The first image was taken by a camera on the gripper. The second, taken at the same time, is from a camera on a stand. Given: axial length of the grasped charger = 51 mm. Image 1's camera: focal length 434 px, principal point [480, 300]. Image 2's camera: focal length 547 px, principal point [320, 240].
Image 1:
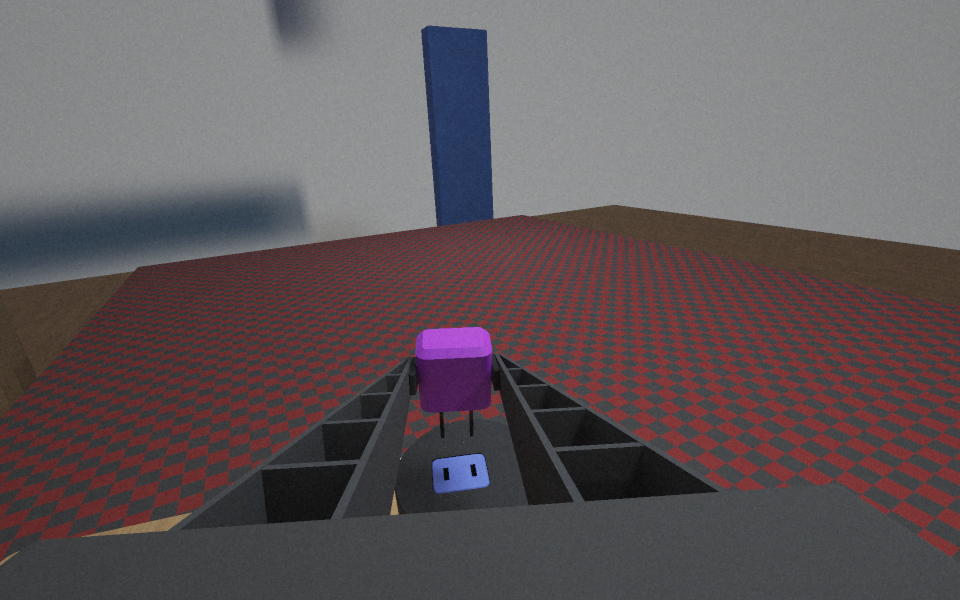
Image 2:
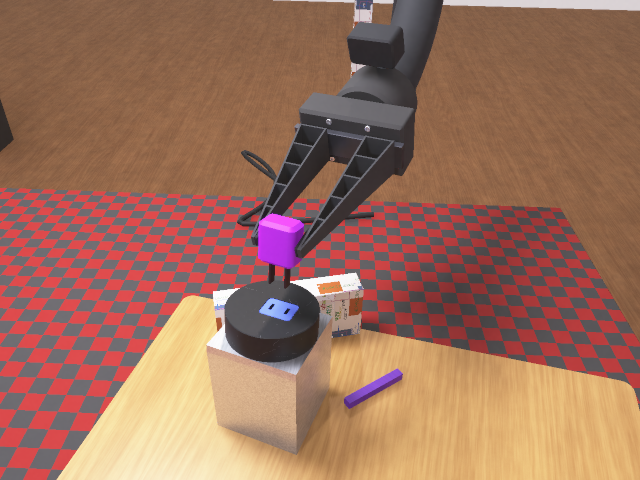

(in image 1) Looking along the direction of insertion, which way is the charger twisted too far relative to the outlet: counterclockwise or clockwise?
clockwise
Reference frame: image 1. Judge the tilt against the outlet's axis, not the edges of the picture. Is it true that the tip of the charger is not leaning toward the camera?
Yes
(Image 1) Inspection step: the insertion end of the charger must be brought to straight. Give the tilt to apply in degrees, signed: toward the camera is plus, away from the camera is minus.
4°
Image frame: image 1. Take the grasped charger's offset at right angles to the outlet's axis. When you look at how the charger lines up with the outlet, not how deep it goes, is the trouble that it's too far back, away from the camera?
Yes
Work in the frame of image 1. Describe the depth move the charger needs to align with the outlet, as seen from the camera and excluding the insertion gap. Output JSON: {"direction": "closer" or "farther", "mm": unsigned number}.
{"direction": "closer", "mm": 1}
